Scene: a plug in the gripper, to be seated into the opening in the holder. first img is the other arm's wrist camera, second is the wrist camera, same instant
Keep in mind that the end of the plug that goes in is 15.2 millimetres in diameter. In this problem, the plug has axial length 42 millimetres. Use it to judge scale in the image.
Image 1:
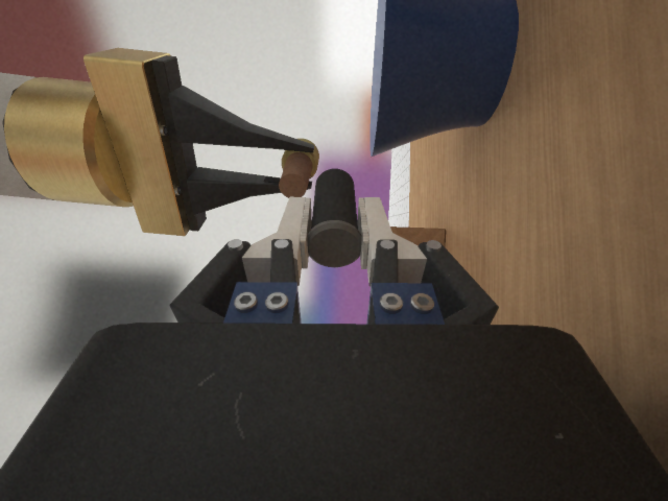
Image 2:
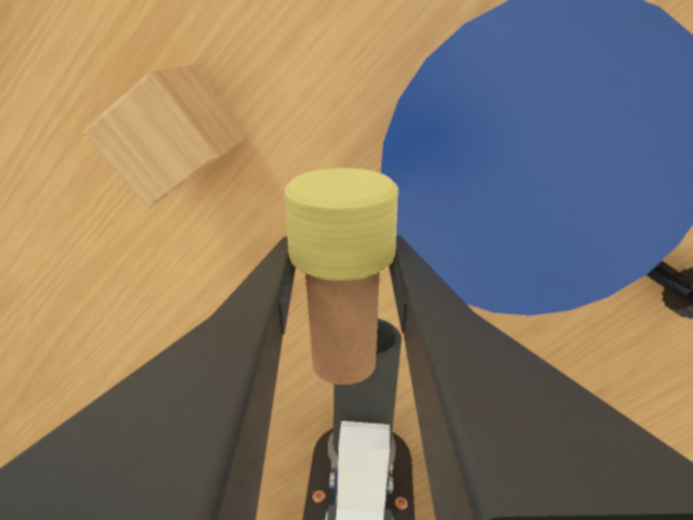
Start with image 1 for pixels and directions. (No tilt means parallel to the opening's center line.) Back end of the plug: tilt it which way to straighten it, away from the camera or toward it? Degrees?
Toward the camera, 2°
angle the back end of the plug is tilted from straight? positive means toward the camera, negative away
-2°
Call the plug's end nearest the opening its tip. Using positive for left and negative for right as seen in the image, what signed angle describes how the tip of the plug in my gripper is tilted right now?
2°
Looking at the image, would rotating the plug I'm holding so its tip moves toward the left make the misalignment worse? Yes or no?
Yes
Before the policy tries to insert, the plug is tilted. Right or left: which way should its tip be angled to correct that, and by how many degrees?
Right, 2 degrees
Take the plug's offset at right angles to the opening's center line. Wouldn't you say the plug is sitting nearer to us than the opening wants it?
No
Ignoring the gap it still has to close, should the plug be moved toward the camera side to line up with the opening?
Yes
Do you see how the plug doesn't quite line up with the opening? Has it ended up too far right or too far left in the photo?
It's ended up too far left.
